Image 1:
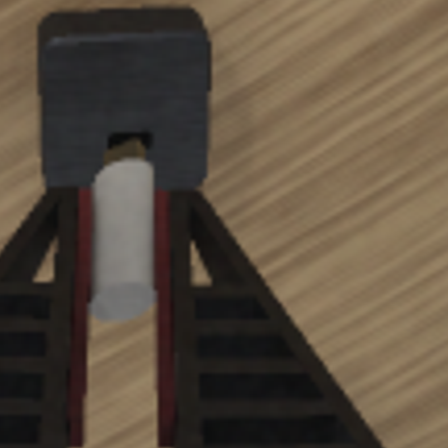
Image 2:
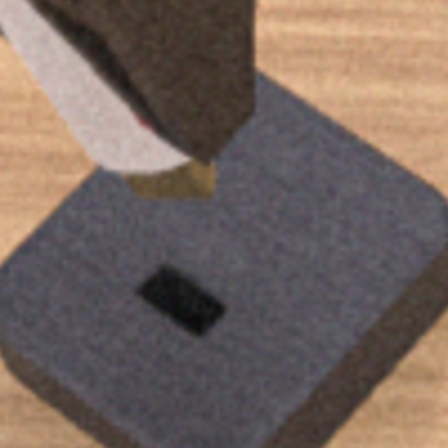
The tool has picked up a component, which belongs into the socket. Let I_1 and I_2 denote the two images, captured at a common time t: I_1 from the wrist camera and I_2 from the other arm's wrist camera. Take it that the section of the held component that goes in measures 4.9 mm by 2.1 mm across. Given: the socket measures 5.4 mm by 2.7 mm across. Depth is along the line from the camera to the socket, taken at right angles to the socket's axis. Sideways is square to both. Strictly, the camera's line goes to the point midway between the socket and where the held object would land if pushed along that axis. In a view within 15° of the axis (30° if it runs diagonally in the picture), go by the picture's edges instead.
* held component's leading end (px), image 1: (124, 150)
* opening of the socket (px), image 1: (130, 142)
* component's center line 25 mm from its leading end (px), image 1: (122, 285)
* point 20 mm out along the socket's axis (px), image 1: (149, 231)
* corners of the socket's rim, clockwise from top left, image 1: (108, 134), (151, 132), (151, 150), (108, 153)
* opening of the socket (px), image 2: (181, 299)
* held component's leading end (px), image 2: (177, 184)
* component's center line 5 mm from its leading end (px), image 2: (149, 140)
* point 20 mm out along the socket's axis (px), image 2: (110, 125)
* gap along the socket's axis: 7 mm
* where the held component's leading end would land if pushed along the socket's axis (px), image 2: (200, 245)
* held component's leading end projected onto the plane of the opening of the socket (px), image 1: (117, 120)
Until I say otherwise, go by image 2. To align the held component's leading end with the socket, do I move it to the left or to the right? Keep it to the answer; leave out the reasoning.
left
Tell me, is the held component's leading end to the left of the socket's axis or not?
no
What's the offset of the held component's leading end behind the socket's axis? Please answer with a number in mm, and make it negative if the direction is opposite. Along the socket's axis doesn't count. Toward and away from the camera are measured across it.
3
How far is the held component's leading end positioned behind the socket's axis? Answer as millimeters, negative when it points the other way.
3
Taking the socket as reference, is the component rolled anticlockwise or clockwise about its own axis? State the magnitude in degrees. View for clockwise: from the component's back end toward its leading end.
anticlockwise, 29 degrees
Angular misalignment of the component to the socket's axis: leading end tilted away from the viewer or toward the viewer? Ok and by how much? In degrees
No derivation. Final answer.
toward, 4 degrees
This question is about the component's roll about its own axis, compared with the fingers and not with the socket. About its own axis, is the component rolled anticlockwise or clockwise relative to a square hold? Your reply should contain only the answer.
anticlockwise
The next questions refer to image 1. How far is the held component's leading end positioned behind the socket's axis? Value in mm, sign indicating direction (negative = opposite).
-4
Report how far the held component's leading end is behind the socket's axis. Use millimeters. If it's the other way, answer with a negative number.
-4
